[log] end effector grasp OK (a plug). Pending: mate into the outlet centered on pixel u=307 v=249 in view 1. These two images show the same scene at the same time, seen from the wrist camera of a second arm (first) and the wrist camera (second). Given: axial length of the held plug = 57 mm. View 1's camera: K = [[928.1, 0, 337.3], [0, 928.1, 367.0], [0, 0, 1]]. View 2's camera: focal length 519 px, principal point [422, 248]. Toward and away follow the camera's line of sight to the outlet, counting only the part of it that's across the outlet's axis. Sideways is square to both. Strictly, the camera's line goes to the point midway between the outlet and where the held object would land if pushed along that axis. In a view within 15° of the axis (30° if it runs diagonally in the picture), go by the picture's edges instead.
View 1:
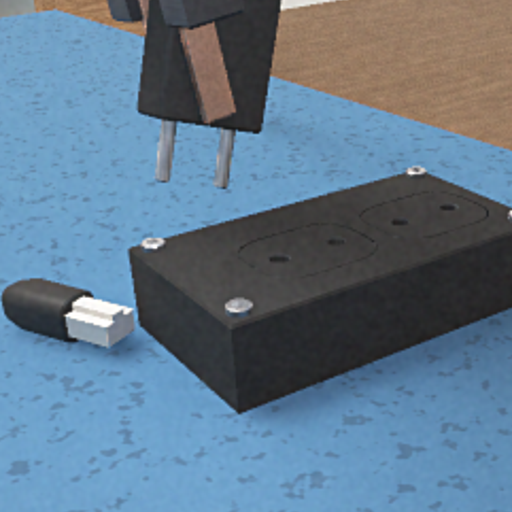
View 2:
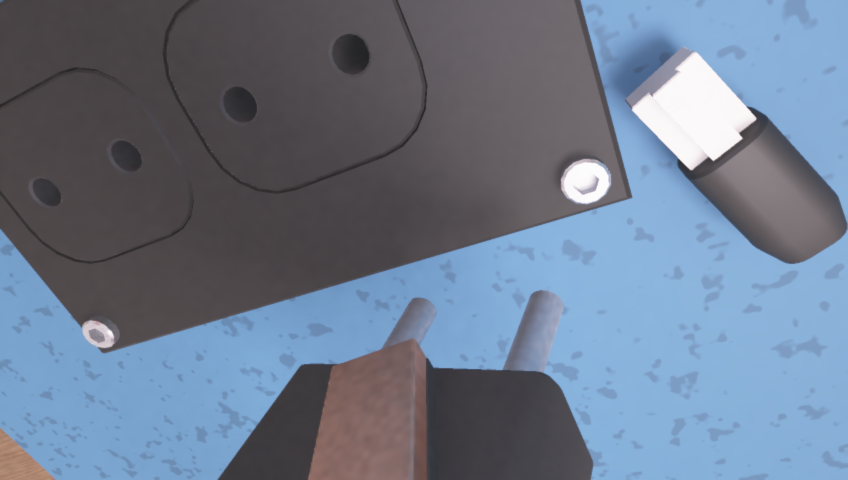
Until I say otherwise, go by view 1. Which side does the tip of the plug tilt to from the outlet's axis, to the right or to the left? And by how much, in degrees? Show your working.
Tip at [191, 184]
10 mm back along its center line: [196, 149]
If it were straight, that would be at [188, 151]
The difference has a component of 8.0 px to the right
At about 3.52 px/mm, that's 8.0 / 3.52 = 2.3 mm
Its back end leans asin(2.3 / 10) = 13° that way, so its tip points to the left
=> Left, 13°
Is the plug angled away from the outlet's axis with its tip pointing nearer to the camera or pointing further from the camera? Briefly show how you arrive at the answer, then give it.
Tip at [191, 184]
10 mm back along its center line: [196, 149]
If it were straight, that would be at [188, 151]
The difference has a component of 2.6 px further from the camera
At about 1.1 px/mm, that's 2.6 / 1.1 = 2.4 mm
Its back end leans asin(2.4 / 10) = 14° that way, so its tip points nearer to the camera
=> Nearer
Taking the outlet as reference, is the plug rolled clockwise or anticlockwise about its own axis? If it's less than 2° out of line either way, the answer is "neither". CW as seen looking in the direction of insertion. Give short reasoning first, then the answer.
Across its tip, its midline runs from [155, 180] to [226, 188]
Matched to the outlet, that would run from [155, 180] to [226, 188]
So it's rolled about 0°
=> neither
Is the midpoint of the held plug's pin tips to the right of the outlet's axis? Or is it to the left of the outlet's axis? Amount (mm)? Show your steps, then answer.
Tip at [191, 184], outlet at [307, 249]
Gap along the axis ≈ 12.4 mm
Pushed straight in, it lands at [196, 224]
Its miss has a component of 109.6 px to the left
Scale that way ≈ 3.48 px/mm
Offset = 109.6 / 3.48 = 31.5 mm
=> Left, 31.5 mm
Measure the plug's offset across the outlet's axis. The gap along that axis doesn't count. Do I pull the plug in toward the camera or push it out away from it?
Pull it in toward the camera, 23.5 mm.
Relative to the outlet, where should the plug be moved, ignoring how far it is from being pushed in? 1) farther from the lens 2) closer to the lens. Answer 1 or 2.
2
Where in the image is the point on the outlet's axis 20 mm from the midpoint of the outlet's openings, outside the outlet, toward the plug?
[305, 180]
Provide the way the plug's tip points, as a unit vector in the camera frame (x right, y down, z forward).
[-0.18, 0.95, 0.27]
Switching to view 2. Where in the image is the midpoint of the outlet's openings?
[292, 81]
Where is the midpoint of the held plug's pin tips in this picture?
[481, 303]
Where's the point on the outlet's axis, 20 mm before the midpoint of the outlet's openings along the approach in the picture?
[222, 116]
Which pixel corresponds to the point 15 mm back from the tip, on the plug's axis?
[440, 390]
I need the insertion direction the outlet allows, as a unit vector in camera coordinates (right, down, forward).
[0.16, -0.47, 0.87]
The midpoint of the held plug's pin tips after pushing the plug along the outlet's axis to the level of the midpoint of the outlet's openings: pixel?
[485, 259]
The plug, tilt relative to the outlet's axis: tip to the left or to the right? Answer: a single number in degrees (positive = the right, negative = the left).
6
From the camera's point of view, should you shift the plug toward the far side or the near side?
The near side
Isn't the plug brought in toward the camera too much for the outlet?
No
